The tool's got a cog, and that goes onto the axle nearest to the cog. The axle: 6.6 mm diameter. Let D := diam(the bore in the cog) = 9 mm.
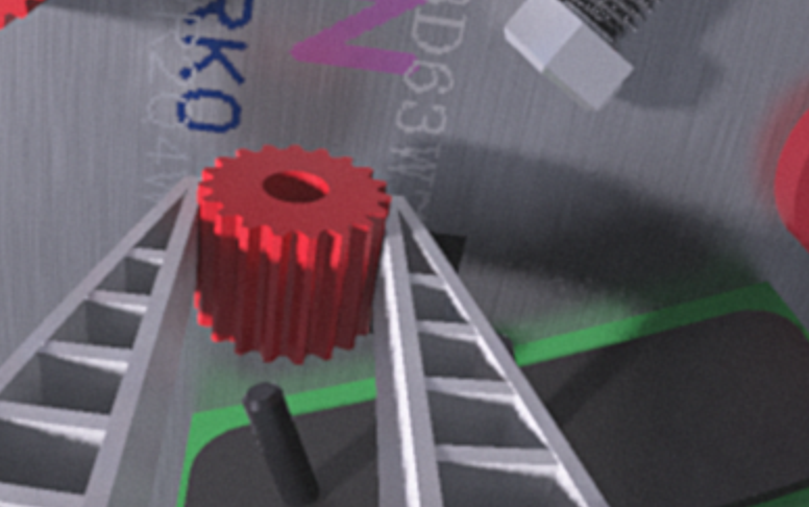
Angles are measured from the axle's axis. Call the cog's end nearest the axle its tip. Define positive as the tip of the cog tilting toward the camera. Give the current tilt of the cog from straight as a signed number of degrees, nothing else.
-8

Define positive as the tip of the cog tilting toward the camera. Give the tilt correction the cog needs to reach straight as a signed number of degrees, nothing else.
8

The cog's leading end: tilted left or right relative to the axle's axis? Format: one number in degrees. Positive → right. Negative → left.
-19

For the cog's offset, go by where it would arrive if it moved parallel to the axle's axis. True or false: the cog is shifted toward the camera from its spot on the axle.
False

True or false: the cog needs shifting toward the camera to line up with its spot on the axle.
True

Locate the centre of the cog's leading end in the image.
(283, 307)

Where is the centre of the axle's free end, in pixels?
(260, 391)

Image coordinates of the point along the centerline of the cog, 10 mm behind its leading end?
(289, 249)

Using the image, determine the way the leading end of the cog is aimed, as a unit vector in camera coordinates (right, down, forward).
[-0.10, 0.86, 0.50]

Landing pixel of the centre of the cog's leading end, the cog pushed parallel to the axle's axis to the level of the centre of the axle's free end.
(305, 370)

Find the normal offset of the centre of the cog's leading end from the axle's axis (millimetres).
8
